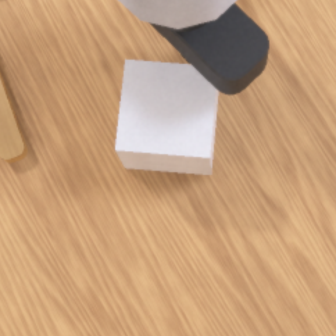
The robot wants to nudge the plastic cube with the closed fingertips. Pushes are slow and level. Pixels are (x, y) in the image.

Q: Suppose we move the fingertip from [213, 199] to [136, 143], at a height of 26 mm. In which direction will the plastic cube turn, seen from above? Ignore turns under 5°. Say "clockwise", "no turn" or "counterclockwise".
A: clockwise
